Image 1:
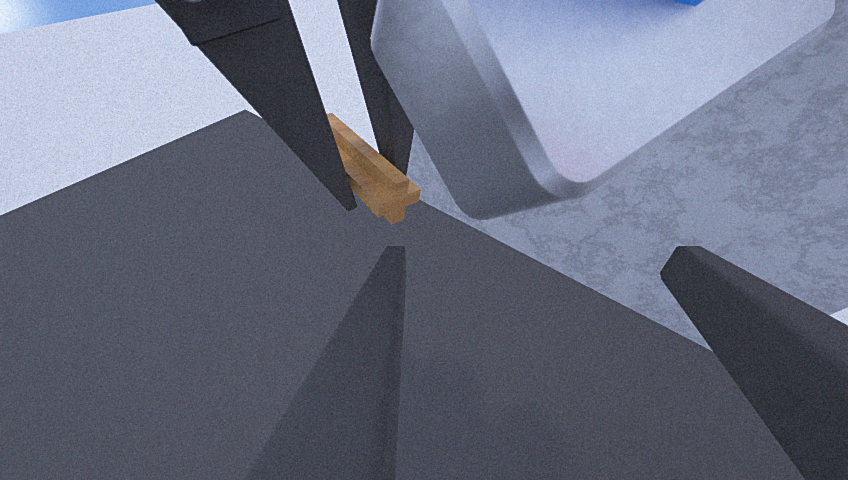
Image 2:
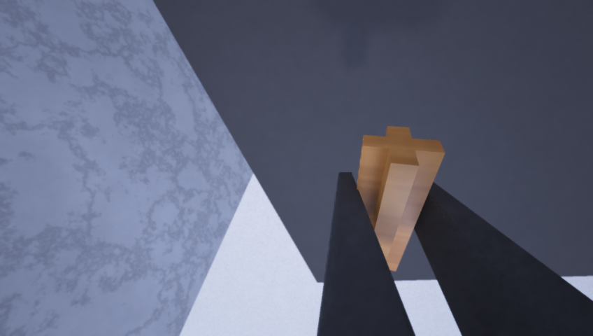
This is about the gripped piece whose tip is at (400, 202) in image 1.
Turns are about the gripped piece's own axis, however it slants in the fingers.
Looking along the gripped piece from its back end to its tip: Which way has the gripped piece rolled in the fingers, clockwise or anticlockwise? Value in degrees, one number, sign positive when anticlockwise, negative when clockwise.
16

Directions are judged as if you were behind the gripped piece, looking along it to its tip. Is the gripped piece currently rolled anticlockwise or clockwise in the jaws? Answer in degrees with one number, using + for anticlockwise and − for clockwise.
16

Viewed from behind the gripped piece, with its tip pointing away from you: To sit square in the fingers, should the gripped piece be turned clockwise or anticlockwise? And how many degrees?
Clockwise, 16°
